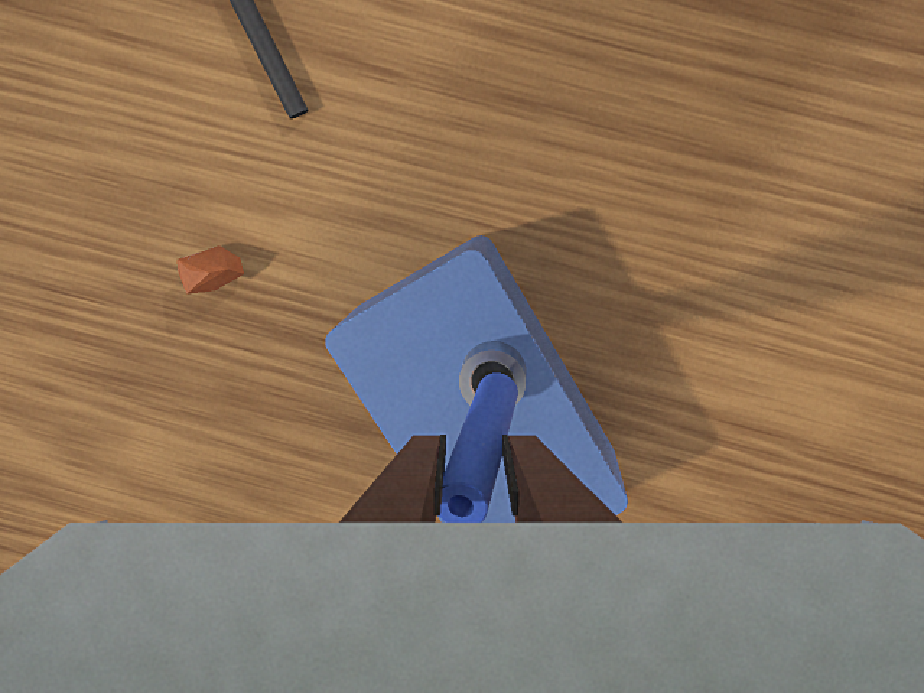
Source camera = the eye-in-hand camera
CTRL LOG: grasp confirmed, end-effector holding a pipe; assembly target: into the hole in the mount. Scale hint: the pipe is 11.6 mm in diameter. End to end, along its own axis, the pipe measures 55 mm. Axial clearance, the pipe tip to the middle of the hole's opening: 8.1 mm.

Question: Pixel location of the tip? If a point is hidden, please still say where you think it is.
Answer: [497, 391]

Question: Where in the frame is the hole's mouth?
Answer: [492, 382]

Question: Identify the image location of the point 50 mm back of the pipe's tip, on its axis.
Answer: [465, 492]

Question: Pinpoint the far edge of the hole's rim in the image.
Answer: [489, 401]

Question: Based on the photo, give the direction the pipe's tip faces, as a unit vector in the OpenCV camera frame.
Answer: [0.18, -0.36, 0.92]

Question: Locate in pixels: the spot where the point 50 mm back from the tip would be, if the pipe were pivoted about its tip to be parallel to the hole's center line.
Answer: [486, 471]

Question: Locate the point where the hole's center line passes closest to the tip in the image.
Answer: [490, 391]

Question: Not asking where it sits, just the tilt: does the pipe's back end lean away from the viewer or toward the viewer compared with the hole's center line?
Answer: Away

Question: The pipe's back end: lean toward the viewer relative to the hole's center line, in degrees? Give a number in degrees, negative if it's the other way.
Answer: -7

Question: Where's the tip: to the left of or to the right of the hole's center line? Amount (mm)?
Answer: Right, 2.1 mm

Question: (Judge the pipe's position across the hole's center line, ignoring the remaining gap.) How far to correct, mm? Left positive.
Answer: 2.1 mm

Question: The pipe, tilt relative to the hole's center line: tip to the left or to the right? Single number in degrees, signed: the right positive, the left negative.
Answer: 4

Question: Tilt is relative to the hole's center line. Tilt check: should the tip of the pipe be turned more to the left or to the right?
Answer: left

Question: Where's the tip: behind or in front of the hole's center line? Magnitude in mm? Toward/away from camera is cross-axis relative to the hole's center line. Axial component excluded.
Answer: In front, 0.4 mm

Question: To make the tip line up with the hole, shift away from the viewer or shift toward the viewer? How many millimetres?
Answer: Away, 0.4 mm
